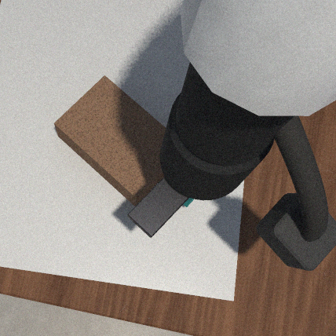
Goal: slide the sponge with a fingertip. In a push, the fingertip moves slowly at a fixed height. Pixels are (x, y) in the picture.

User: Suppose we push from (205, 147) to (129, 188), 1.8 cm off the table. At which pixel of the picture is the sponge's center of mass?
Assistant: (119, 141)

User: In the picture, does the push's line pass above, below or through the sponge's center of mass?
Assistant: Below it

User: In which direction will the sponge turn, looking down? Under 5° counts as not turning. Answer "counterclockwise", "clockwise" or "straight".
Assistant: clockwise
